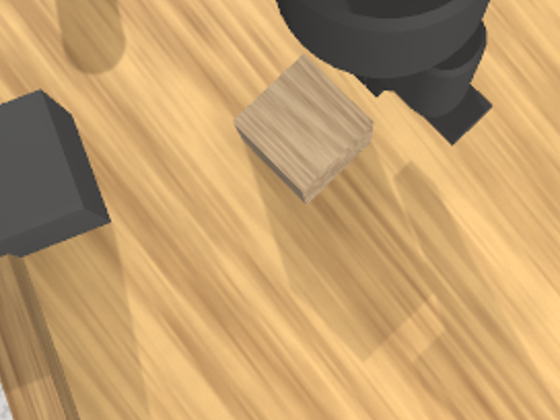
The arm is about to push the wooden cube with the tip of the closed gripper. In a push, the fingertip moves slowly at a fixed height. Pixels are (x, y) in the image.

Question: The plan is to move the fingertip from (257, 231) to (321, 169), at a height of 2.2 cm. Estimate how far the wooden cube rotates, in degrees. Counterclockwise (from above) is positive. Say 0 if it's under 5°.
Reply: 18
